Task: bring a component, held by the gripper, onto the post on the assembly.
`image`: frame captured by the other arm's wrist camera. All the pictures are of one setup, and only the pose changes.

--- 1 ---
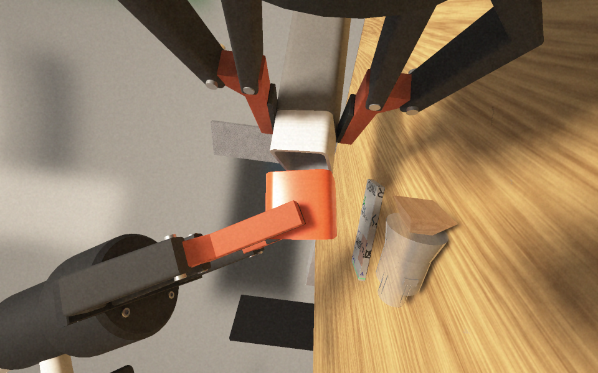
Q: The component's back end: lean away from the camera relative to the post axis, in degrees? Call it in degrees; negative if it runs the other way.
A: 3
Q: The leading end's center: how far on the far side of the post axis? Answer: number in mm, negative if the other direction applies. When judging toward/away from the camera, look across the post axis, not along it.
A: 3.9
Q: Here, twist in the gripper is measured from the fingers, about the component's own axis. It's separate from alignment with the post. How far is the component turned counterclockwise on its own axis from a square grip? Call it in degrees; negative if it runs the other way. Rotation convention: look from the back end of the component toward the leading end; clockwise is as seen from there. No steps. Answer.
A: 0
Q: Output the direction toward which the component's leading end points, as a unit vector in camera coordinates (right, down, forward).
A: [-0.01, -0.99, 0.16]

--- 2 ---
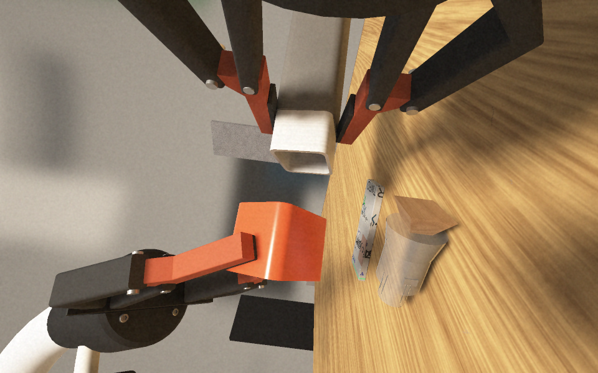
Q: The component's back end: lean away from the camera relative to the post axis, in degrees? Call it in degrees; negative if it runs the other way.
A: -4
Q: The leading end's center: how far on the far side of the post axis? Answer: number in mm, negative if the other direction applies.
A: 2.2
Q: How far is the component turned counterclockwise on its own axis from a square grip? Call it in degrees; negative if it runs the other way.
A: 3
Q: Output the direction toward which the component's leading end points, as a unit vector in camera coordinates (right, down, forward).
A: [0.13, -0.95, 0.28]

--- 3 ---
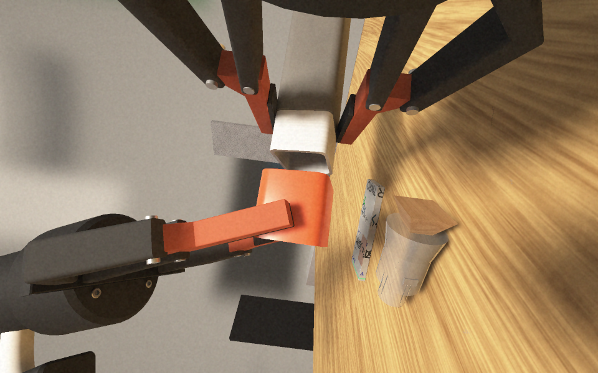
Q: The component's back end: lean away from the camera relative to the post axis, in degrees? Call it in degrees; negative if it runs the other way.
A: 0
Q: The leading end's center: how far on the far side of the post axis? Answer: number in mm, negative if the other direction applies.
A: 0.0
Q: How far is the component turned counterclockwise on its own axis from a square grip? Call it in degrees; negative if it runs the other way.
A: 0
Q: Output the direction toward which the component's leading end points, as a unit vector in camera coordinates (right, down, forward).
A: [0.14, -0.97, 0.21]

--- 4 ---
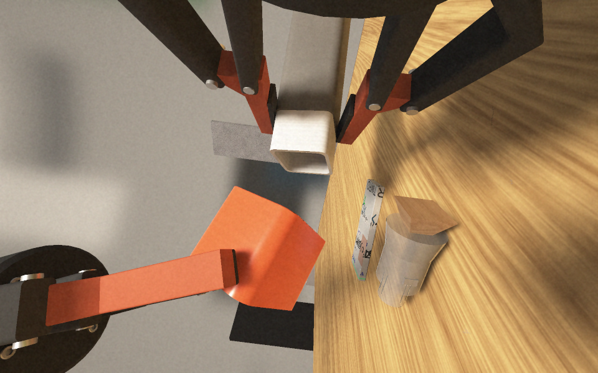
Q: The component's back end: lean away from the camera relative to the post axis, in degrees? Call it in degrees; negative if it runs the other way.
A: -3
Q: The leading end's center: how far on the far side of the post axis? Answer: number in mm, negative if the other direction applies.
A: -22.1
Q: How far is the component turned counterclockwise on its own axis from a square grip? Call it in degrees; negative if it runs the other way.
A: 15
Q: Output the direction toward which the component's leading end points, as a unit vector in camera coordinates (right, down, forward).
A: [0.47, -0.84, 0.25]

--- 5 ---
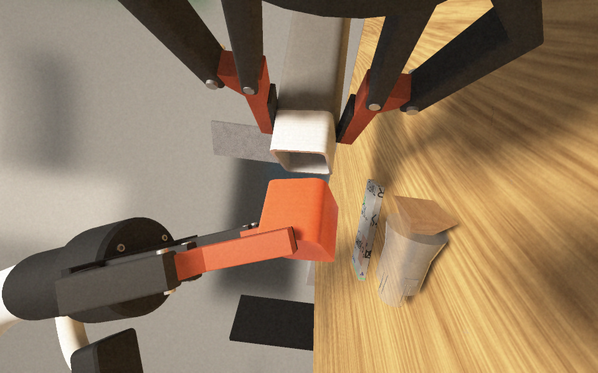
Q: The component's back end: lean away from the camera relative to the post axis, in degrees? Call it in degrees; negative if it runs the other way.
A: -15
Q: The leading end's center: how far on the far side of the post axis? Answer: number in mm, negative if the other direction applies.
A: 13.3
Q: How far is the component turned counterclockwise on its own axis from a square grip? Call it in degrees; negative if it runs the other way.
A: 8
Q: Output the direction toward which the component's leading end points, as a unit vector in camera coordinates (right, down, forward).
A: [0.15, -0.88, 0.45]

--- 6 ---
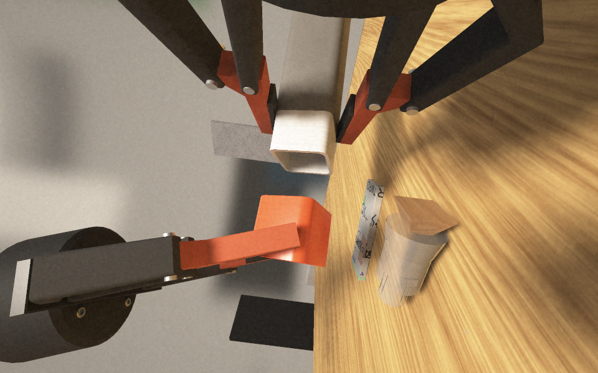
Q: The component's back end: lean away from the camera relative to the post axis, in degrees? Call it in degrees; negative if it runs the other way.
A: -5
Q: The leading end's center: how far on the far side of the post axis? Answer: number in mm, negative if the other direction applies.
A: 19.0
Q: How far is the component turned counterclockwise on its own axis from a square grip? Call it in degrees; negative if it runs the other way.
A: 23
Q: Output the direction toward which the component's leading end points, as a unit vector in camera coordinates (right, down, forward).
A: [0.16, -0.94, 0.30]

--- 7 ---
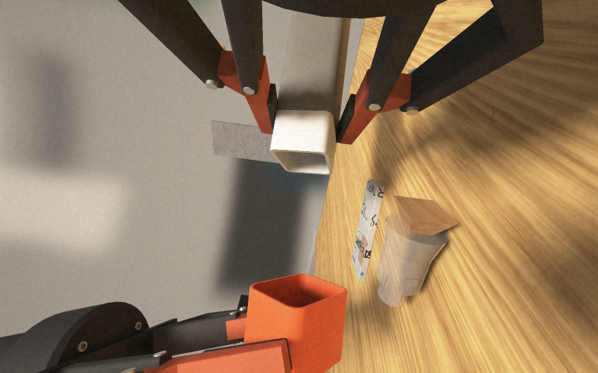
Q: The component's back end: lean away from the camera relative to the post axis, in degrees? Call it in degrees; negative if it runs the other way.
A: 9
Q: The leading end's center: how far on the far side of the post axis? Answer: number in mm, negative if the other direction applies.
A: -1.3
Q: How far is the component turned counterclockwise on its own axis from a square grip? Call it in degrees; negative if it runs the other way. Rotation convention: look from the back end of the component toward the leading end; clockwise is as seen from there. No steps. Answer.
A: 29
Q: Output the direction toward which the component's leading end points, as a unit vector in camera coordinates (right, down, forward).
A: [0.10, -0.99, 0.06]

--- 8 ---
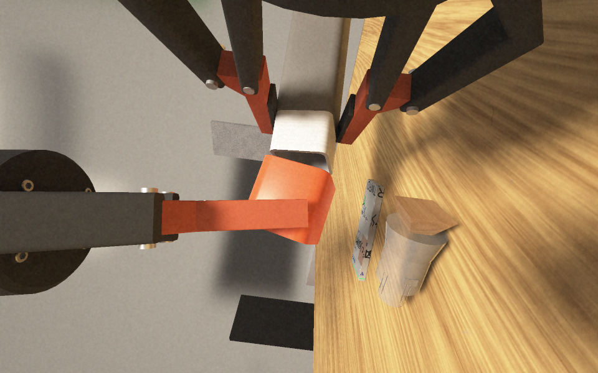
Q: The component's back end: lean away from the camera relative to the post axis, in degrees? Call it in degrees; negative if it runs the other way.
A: 4
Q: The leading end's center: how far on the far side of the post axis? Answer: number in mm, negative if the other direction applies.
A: -5.1
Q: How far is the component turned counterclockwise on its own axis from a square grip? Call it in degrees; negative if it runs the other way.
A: 22
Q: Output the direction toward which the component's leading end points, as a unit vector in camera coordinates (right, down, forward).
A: [0.32, -0.93, 0.15]
